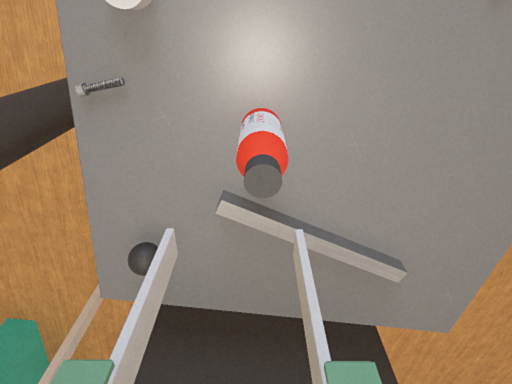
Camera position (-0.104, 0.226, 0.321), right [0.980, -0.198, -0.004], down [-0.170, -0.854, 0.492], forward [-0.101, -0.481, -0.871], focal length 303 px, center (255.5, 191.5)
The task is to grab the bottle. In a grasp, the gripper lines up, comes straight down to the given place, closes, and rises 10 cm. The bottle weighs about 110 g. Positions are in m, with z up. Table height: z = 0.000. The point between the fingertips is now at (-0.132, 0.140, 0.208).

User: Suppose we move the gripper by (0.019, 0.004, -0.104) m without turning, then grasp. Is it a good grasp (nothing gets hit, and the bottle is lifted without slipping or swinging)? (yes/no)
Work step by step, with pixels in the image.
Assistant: Open fingertips: (230, 145) and (303, 145)
Their height above the table: 0.104 m
Way in: clear.
The fingers overlap it by 0.022 m from their tips.
They only catch its edge, so the first finger pushes it aside.
Answer: no

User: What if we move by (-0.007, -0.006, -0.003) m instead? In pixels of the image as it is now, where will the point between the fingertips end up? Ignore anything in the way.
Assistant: (224, 247)

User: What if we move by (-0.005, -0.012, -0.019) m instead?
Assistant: (233, 237)

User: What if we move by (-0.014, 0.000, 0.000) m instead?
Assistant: (206, 245)

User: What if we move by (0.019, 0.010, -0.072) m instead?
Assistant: (267, 154)

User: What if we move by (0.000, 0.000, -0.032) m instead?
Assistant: (238, 205)

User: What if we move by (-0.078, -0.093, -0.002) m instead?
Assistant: (151, 369)

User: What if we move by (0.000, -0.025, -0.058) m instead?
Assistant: (249, 215)
